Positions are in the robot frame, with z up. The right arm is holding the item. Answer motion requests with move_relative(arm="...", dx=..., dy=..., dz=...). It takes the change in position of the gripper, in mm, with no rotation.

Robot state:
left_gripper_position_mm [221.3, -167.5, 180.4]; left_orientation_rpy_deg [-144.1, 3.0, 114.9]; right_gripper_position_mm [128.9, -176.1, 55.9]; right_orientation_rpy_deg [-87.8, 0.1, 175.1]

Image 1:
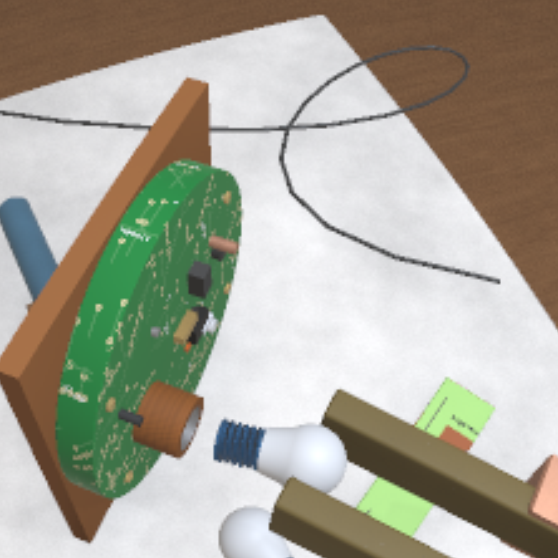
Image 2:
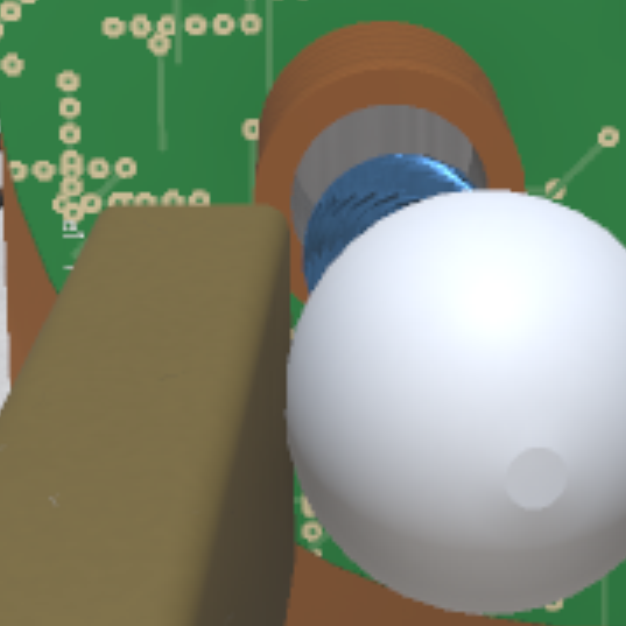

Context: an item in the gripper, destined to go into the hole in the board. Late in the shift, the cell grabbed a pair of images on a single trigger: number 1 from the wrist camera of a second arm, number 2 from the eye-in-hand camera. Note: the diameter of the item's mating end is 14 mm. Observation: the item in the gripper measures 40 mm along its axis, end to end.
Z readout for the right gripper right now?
55.9

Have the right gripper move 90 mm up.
move_relative(arm="right", dx=0.0, dy=0.0, dz=90.0)

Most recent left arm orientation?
[-144.1, 3.0, 114.9]
